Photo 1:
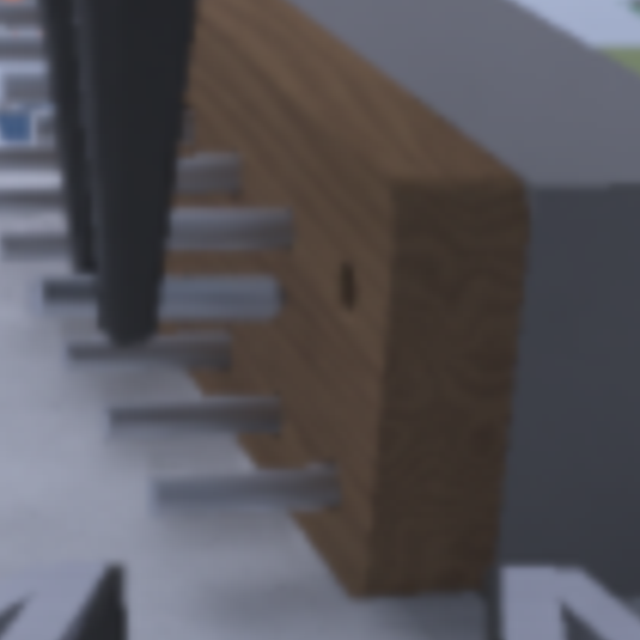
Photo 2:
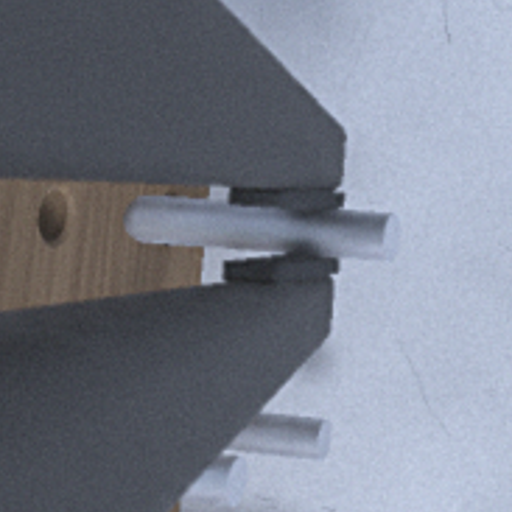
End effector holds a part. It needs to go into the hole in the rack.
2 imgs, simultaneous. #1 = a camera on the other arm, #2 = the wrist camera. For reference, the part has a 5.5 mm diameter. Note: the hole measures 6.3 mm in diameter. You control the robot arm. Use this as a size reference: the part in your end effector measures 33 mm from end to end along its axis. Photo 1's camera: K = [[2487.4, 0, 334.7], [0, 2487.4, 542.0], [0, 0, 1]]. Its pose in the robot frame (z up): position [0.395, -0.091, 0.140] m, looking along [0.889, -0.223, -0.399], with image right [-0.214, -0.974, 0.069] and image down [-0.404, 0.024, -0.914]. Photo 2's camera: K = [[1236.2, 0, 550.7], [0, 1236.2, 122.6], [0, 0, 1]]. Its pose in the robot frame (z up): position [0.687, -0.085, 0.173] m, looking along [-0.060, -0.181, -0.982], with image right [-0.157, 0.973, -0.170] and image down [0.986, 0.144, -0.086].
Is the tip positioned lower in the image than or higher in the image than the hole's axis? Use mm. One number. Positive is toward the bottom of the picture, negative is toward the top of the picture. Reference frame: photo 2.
-1
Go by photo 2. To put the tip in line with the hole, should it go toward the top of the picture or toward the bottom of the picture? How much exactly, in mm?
1 mm down
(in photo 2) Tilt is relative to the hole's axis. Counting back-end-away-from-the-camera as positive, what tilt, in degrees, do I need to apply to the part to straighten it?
2.3 degrees
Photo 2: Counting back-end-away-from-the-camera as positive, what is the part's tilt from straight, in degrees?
-2.3 degrees
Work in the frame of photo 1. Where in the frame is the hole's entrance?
x=346, y=290
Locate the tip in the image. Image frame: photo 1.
x=285, y=298
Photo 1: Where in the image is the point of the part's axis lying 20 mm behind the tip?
x=135, y=296
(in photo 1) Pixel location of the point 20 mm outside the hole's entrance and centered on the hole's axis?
x=198, y=294
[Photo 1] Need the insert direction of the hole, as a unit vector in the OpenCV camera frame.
[0.95, -0.06, 0.30]
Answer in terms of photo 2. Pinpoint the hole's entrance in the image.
x=57, y=216
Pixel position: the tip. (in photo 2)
x=127, y=216
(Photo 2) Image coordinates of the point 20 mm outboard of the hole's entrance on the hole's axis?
x=216, y=228
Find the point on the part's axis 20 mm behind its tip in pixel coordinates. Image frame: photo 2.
x=286, y=229
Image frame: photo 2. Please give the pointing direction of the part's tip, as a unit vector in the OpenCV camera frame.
[-0.98, -0.06, 0.21]
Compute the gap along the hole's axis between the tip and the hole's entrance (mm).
9
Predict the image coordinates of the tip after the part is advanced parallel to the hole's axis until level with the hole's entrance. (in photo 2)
x=60, y=211
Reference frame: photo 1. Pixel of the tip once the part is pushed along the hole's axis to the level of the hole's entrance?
x=347, y=296
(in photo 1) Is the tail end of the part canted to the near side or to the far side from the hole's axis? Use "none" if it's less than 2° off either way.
none
